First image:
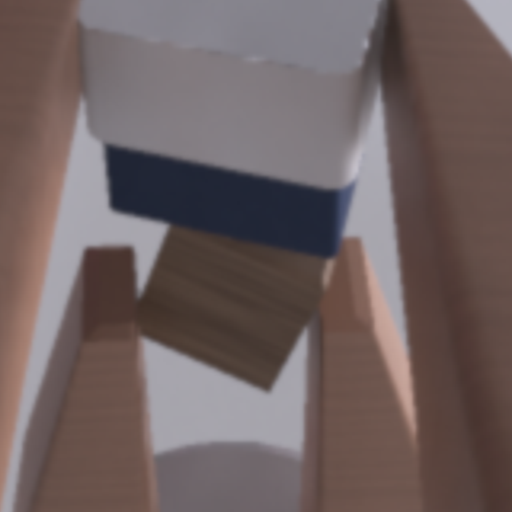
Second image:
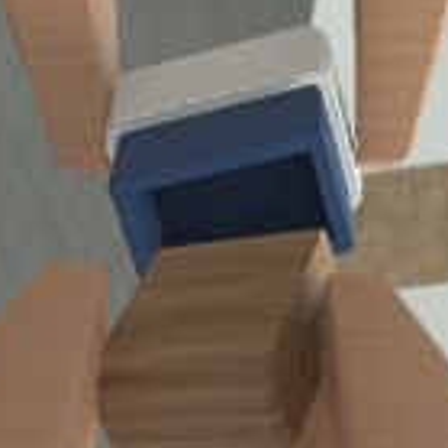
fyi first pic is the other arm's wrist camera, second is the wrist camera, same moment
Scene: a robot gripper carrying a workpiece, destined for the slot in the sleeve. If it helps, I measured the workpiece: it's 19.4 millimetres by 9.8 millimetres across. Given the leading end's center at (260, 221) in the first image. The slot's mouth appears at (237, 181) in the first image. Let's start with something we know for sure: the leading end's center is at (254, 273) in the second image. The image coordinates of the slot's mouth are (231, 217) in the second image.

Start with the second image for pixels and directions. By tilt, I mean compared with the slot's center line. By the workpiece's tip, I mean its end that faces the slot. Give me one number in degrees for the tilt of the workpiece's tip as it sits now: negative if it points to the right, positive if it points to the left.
-15.3°

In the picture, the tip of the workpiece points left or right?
right

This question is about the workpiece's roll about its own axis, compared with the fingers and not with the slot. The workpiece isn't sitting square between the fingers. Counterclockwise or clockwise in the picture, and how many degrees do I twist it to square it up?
Clockwise, 20.2°

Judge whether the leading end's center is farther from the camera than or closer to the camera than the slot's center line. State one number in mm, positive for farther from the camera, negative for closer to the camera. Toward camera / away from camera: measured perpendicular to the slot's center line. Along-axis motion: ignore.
2.0

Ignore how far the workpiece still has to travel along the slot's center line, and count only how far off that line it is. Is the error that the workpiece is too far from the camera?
Yes

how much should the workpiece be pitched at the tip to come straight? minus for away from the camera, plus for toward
-4.5°

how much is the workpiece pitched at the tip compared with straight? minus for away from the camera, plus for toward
+4.5°

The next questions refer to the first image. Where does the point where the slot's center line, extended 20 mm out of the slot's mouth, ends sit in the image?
(239, 290)

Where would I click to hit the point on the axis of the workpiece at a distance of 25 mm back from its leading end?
(208, 330)

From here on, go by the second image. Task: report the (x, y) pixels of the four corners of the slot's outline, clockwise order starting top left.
(128, 194), (310, 149), (335, 240), (157, 281)

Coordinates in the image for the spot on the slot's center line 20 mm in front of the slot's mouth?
(229, 306)

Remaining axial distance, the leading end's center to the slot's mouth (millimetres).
9.5 mm

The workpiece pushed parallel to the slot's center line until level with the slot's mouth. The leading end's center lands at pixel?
(254, 233)

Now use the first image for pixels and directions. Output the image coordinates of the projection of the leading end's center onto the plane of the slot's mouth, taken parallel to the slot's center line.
(260, 167)
